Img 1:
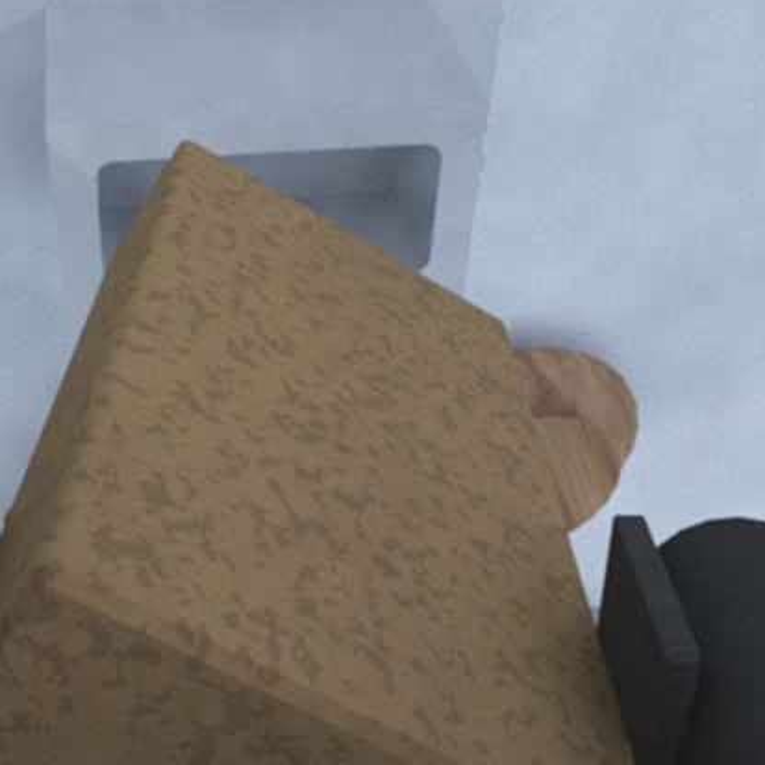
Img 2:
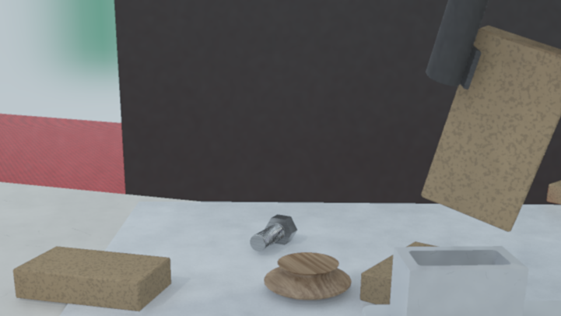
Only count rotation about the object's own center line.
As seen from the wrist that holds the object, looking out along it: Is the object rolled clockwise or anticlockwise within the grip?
Clockwise
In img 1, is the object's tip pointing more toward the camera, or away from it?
Away
